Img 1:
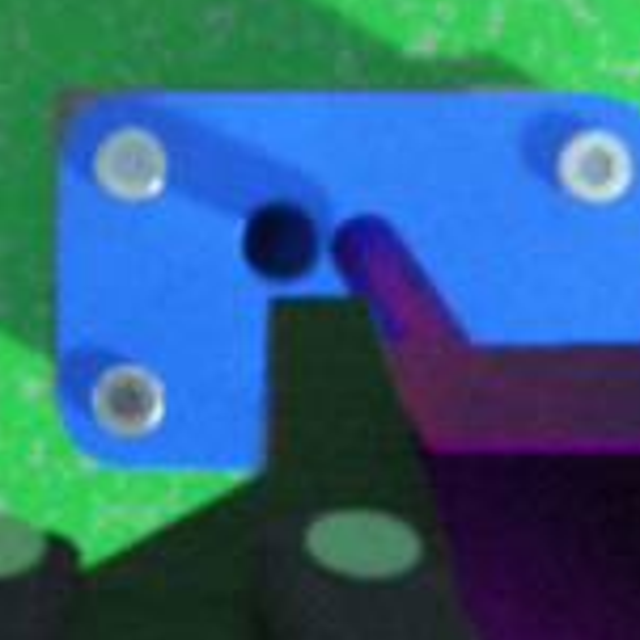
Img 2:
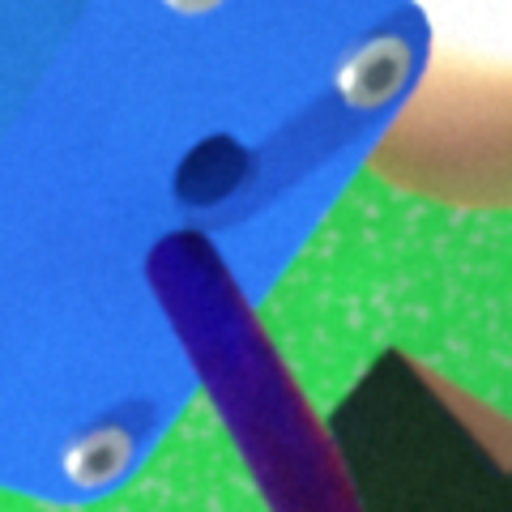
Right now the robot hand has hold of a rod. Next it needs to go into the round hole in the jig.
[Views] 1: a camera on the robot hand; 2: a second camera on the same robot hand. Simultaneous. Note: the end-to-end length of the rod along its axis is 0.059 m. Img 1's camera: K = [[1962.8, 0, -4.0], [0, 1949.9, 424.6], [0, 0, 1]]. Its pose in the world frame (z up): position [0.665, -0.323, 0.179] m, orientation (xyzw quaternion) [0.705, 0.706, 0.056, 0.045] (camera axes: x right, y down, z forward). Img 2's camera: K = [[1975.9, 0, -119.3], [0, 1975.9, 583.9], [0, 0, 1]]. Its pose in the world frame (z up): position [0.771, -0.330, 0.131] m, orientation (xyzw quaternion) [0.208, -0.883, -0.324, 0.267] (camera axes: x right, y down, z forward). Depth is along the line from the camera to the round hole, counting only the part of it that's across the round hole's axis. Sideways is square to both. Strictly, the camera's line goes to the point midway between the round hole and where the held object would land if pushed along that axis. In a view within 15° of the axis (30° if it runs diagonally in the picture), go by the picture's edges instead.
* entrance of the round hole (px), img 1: [279, 242]
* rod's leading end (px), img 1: [365, 248]
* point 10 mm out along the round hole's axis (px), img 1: [291, 249]
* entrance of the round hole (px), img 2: [215, 174]
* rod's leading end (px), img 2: [180, 263]
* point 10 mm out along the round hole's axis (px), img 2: [287, 246]
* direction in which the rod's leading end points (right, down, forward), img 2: [-0.16, -0.61, 0.78]
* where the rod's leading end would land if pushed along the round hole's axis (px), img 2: [163, 244]
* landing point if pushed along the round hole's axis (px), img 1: [360, 246]

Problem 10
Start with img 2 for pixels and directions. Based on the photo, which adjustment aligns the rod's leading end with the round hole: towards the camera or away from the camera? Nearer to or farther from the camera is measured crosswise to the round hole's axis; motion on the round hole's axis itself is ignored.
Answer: towards

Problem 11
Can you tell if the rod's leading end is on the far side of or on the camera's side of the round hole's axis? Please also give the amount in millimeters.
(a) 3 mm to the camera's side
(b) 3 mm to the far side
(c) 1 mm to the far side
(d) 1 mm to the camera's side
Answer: c

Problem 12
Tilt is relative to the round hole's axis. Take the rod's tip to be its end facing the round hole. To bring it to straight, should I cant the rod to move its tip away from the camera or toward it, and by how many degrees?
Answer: Tip toward the camera, 12°

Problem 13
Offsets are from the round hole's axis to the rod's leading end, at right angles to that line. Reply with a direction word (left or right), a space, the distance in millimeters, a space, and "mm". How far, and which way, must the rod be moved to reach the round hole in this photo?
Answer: right 6 mm

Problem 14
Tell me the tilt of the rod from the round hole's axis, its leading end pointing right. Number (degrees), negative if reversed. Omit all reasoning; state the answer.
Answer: 7

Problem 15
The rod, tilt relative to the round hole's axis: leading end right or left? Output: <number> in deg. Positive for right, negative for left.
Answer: 7

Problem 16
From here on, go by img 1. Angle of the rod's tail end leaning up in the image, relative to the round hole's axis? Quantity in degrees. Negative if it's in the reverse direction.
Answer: -13

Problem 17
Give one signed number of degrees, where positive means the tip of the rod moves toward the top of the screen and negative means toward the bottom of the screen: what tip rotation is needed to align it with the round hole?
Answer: -13
